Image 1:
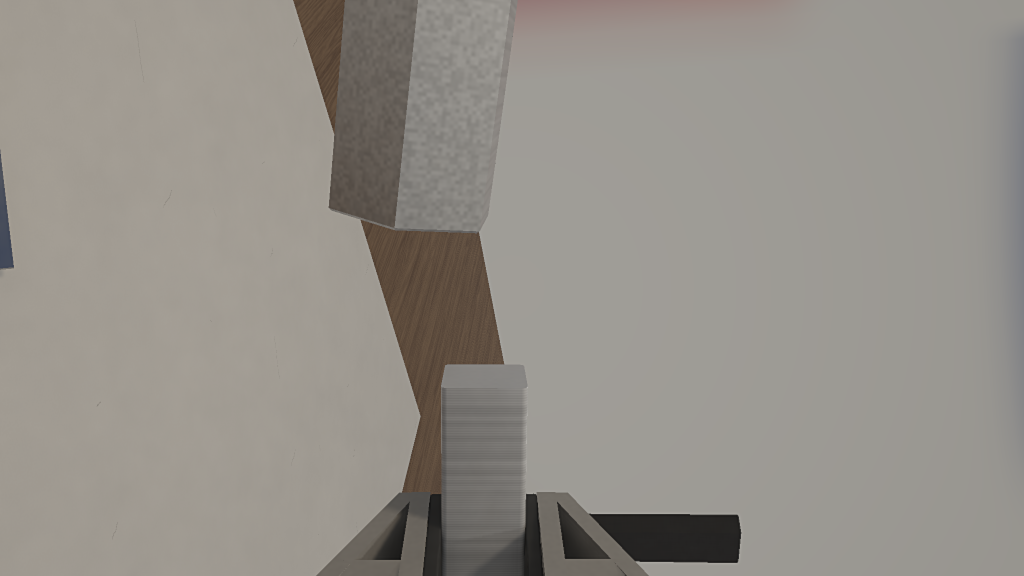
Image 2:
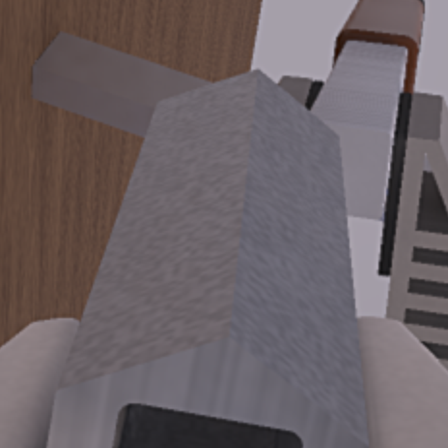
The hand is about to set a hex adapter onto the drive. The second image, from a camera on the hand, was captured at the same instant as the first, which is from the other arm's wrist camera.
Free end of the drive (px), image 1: (484, 375)
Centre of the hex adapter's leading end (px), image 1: (412, 214)
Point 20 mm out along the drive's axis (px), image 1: (485, 200)
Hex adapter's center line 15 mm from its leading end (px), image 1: (426, 80)
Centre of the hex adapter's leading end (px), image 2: (239, 167)
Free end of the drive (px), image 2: (342, 170)
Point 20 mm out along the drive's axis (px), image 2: (324, 225)
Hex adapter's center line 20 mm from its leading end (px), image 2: (227, 262)
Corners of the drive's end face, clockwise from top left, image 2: (302, 120), (392, 132), (381, 220), (292, 208)
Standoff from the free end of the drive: 1.81 cm
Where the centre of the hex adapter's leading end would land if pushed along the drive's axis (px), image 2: (266, 125)
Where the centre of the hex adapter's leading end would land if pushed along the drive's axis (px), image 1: (413, 366)
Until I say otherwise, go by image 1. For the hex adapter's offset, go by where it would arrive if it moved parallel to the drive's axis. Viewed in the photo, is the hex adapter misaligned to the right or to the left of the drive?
Left
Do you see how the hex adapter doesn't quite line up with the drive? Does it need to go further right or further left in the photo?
It needs to go further right.
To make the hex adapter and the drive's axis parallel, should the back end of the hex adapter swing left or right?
Left
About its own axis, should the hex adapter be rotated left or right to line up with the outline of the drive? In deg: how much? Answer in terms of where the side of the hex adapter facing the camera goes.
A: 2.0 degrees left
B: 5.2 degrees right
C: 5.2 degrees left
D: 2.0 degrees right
B
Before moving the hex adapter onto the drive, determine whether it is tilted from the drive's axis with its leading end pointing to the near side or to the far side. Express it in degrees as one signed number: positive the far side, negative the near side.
+6.8
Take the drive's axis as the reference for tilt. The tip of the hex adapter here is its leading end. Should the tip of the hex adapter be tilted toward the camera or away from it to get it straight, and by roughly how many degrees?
Toward the camera, 6.8°
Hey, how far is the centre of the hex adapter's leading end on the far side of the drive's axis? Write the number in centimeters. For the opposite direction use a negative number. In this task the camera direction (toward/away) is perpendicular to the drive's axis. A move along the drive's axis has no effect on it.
+0.41
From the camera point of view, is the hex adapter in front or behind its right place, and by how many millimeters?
Behind, 4.1 mm
